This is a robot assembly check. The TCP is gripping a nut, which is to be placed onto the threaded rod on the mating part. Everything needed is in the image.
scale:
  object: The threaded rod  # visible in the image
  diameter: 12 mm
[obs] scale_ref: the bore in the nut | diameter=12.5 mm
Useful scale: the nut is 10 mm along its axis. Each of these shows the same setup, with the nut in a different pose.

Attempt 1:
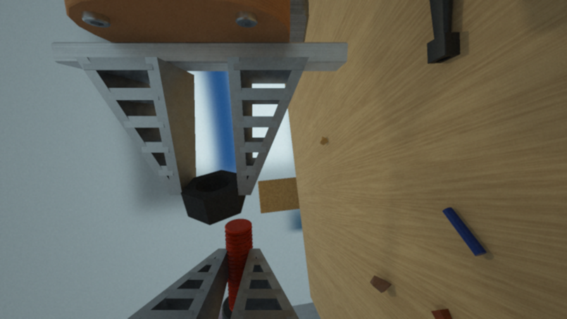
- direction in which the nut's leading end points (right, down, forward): [0.08, 0.92, 0.39]

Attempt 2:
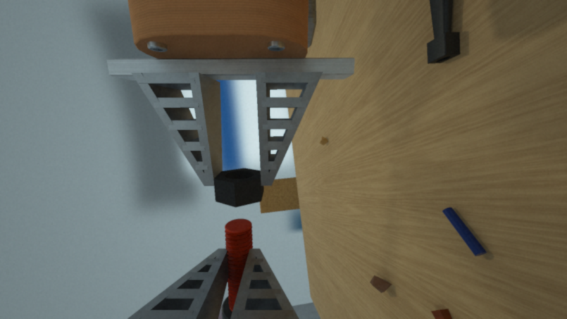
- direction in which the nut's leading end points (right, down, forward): [0.00, 0.97, 0.22]

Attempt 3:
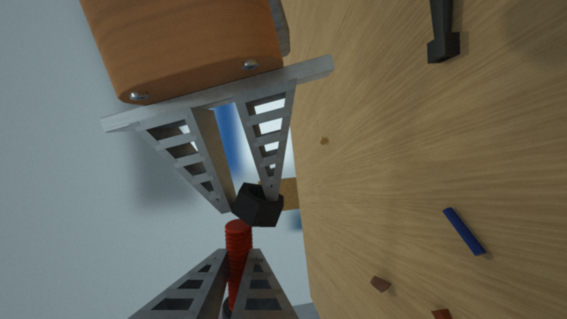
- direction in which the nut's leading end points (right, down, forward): [-0.34, 0.92, 0.19]

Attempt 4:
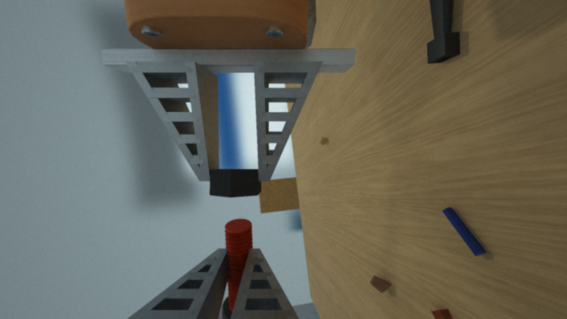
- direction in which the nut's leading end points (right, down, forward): [0.00, 1.00, -0.03]

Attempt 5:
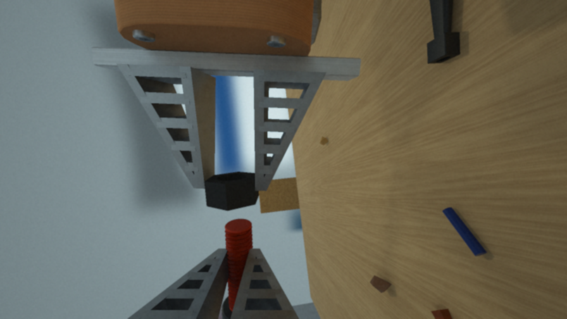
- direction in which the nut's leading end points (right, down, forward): [0.04, 0.99, 0.15]
